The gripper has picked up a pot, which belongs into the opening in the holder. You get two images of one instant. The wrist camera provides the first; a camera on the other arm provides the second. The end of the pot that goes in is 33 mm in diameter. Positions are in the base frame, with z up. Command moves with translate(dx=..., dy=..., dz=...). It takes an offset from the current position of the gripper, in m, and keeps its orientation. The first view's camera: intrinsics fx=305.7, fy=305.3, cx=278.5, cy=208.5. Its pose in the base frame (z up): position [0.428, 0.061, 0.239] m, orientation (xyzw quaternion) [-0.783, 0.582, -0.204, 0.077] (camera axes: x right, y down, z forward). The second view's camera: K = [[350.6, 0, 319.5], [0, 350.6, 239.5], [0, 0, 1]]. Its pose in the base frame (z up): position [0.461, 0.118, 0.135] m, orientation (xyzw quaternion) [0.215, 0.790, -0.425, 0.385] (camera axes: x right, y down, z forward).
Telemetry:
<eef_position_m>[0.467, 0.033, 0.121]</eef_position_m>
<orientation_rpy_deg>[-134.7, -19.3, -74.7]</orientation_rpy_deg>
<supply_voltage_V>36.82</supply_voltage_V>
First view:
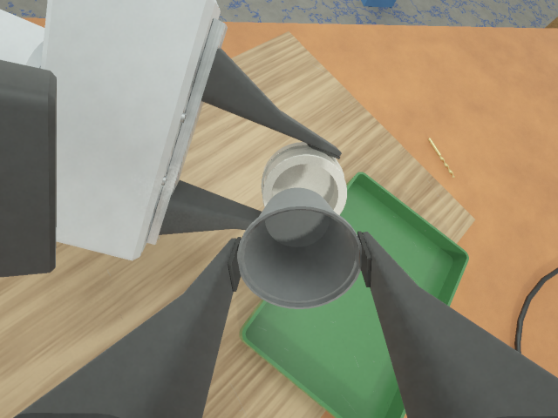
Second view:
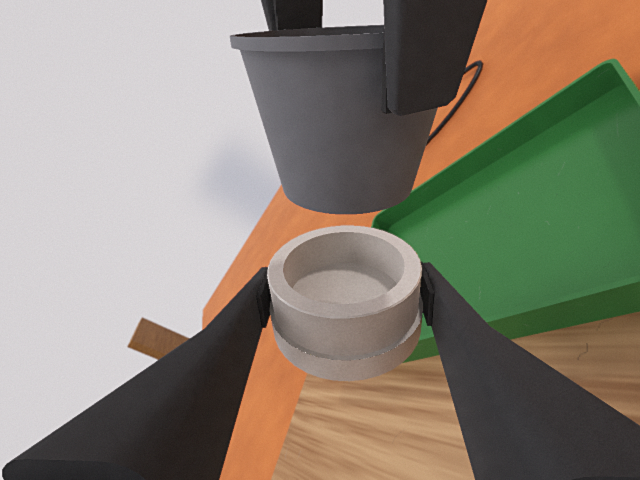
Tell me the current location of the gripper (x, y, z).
[0.467, 0.033, 0.121]
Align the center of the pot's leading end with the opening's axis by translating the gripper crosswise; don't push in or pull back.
translate(dx=0.001, dy=-0.005, dz=0.001)
